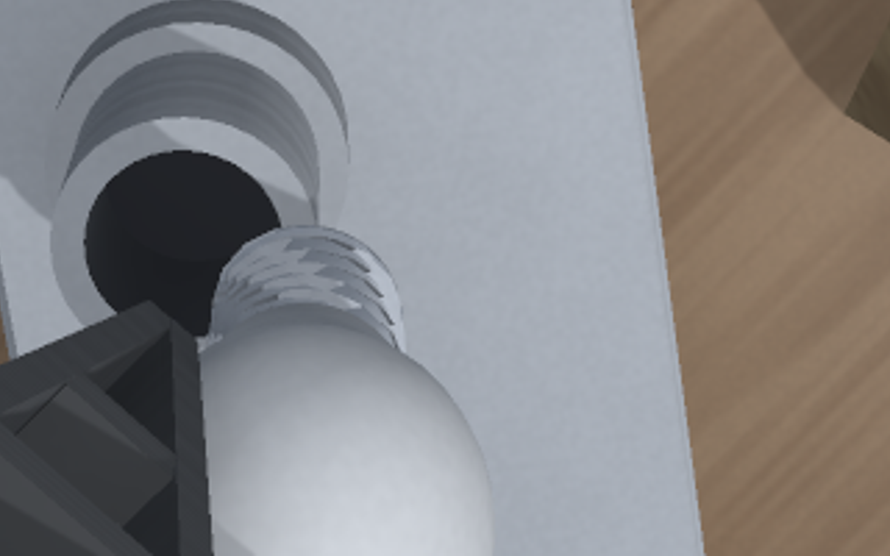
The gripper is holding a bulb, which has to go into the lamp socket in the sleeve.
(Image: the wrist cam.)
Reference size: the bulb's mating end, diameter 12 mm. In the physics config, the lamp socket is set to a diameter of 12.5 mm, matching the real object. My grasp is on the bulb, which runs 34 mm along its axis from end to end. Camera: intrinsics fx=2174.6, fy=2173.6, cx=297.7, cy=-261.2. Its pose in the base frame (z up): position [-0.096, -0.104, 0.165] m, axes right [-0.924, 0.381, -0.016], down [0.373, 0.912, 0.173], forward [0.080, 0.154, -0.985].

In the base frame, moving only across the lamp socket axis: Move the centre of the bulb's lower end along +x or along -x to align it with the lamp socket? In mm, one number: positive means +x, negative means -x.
5.8
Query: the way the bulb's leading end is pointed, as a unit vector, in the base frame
[0.00, 0.00, -1.00]
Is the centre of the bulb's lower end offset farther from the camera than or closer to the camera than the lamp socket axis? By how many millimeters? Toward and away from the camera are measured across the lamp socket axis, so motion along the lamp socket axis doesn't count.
2.7 mm farther
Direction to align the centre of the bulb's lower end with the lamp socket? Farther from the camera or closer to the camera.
Closer
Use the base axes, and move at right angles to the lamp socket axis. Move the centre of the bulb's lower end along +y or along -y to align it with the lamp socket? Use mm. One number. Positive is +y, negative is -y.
-6.1
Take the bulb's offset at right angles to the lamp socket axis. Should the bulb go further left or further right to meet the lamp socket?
left
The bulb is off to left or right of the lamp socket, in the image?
Right
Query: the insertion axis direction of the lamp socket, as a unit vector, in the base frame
[0.00, 0.00, -1.00]
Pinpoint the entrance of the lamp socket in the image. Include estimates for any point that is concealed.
[183, 245]
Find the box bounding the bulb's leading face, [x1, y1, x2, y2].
[214, 223, 400, 397]
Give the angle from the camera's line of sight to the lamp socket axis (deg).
23
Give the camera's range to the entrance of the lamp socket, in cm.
14.0 cm
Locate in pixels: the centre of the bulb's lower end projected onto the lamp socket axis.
[181, 258]
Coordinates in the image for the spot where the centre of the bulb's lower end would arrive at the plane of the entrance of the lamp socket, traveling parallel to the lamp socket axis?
[307, 297]
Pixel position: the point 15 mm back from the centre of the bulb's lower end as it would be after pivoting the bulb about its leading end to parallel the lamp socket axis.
[303, 428]
